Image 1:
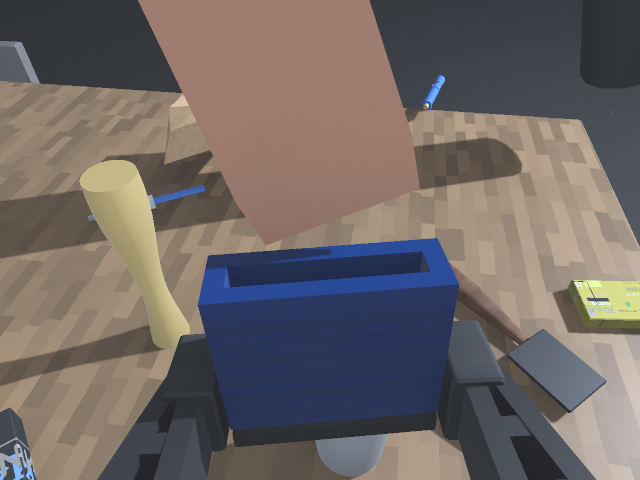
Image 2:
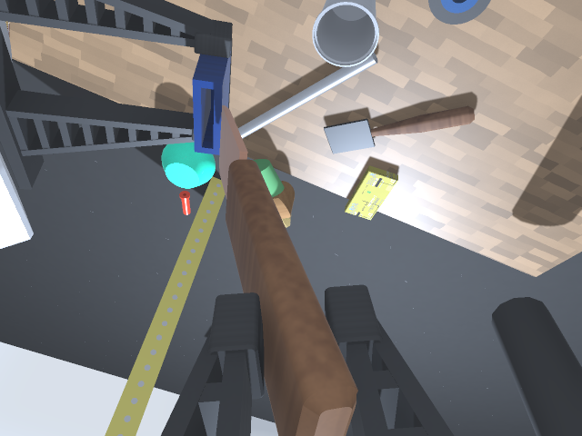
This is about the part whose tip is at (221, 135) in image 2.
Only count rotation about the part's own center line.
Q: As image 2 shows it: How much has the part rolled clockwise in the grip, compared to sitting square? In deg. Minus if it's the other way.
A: 11

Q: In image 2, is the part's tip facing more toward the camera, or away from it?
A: away
